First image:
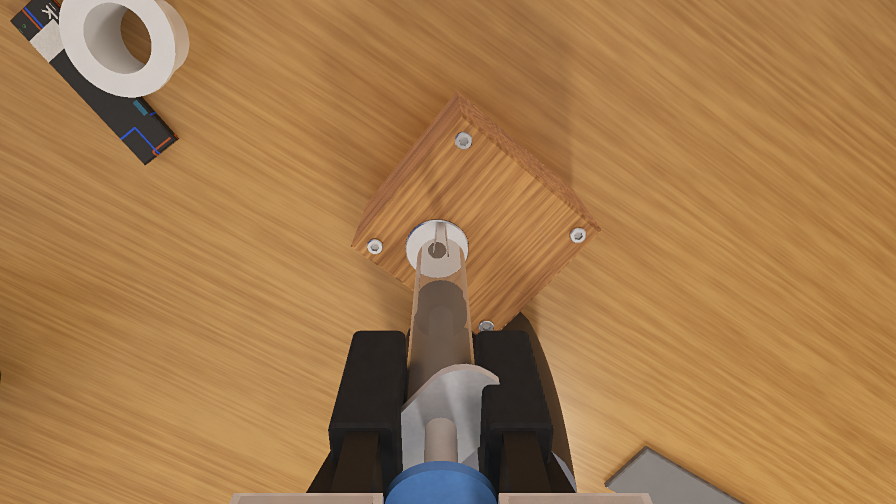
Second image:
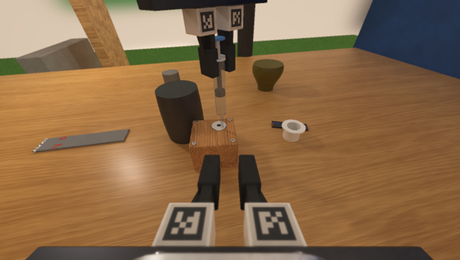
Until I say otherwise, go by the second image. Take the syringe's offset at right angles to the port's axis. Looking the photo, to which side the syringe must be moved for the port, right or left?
Left
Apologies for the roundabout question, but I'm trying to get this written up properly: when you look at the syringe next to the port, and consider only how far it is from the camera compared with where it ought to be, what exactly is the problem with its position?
It's too close to the camera
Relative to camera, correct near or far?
Far
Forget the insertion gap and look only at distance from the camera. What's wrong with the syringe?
Too close to the camera.
